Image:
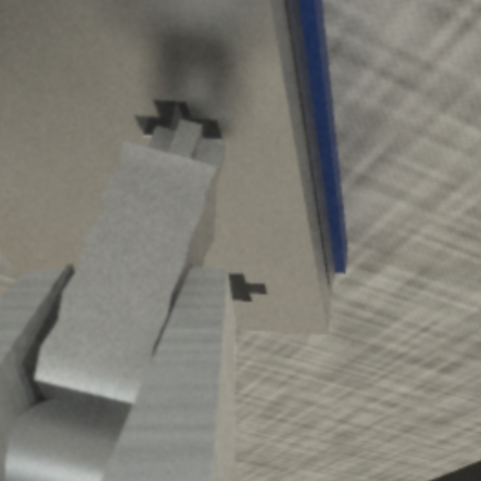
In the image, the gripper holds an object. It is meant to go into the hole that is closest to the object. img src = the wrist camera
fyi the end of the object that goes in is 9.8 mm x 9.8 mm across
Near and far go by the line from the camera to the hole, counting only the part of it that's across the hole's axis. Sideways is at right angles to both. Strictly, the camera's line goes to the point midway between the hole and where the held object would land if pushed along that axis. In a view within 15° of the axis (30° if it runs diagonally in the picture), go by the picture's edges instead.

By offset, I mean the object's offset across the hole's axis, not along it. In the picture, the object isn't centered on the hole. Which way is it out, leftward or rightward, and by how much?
Rightward, 2.0 mm
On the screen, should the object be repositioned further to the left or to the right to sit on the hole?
It should be repositioned further to the left.
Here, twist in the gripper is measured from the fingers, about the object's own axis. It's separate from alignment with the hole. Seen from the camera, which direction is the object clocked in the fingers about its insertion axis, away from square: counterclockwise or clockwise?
clockwise
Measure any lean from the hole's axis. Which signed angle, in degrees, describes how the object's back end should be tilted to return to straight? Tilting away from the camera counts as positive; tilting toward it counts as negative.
-5°
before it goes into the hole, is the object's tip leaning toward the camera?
yes
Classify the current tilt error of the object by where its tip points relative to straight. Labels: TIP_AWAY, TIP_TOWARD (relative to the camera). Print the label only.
TIP_TOWARD
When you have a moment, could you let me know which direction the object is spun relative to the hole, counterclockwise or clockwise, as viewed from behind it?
Clockwise
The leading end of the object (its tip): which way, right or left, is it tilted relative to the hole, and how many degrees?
Right, 6°
